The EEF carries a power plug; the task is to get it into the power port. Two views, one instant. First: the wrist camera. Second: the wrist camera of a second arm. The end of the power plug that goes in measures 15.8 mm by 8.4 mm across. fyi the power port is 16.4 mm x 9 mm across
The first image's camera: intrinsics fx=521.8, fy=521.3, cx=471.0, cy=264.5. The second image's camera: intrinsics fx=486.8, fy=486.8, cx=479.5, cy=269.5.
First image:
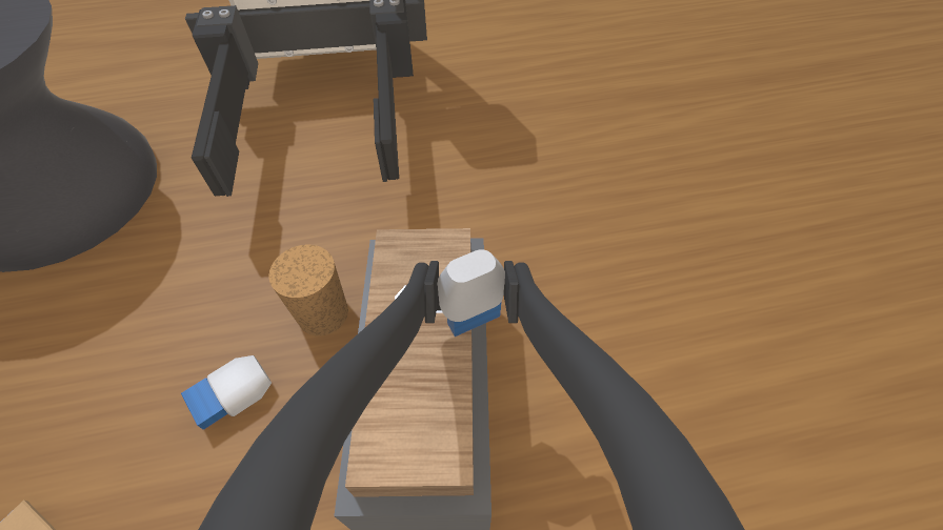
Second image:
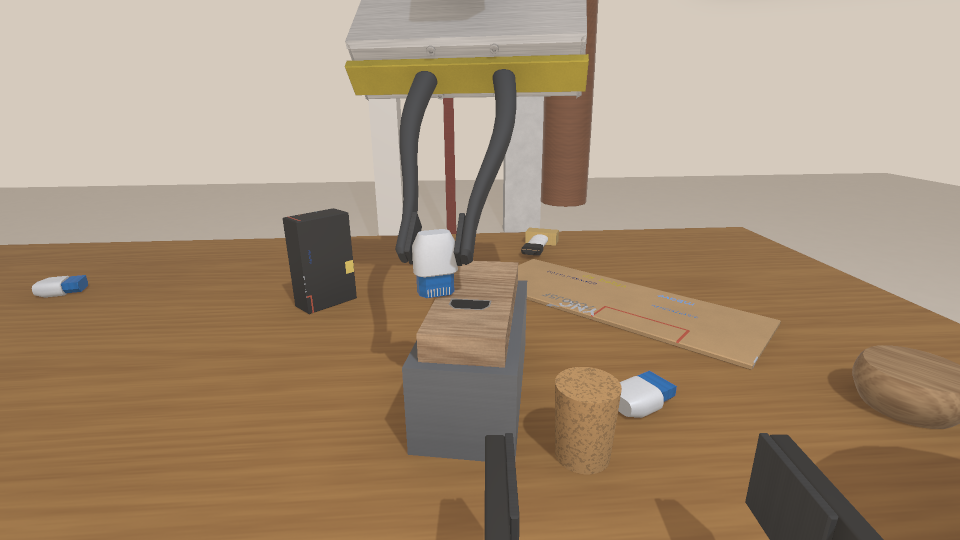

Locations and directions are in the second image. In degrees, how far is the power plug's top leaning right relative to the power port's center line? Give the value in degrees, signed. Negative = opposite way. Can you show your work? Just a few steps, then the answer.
Lower end at [436, 293]
20 mm back along its center line: [434, 250]
If it were straight, that would be at [435, 250]
The difference has a component of 0.4 px left
At about 2.33 px/mm, that's 0.4 / 2.33 = 0.2 mm
Its top leans asin(0.2 / 20) = 1° that way, so its lower end points right
=> -1
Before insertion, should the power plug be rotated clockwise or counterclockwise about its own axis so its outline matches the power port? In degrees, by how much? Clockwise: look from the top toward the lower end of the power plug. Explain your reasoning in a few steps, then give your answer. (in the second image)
Across its lower end, its midline runs from [419, 295] to [453, 291]
Matched to the power port, that would run from [419, 292] to [454, 294]
So it's rolled about 26° counterclockwise
=> Clockwise, 26°
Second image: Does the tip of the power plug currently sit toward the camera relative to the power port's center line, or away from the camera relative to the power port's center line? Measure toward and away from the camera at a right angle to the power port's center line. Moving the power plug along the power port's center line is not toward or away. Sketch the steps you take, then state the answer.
The second image: lower end at [436, 293], power port at [469, 304]
The first image: lower end at [471, 316], power port at [422, 298]
Let g be the gap along the axis, d the offset away from the second image's camera, and s the offset to the right in the second image
s ≈ -14.1 mm
In the second image it looks 5.0 mm out along the axis: 0.91 g + 0.41 d + 0.02 s = 5.0
In the first image it looks -8.0 mm out along the axis: 0.53 g - 0.85 d = -8.0
Solving: g = 1.2 mm, d = 10.2 mm
=> Away
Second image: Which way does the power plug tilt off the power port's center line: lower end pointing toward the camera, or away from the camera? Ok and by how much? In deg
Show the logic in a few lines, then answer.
If it were straight, the power plug would be seen about 67° from end-on
It's seen about 68° from end-on
Its top leans 68 - 67 = 1° away from the camera, so its lower end points toward the camera
=> Toward, 1°
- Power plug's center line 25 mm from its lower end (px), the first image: [471, 272]
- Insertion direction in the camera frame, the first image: [0.01, 0.58, 0.82]
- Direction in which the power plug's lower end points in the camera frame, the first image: [0.00, 0.57, 0.82]
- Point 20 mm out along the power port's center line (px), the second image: [469, 259]
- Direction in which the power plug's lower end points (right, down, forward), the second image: [0.01, 0.94, 0.33]
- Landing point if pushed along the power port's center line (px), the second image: [436, 295]
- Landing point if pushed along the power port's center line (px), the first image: [471, 318]
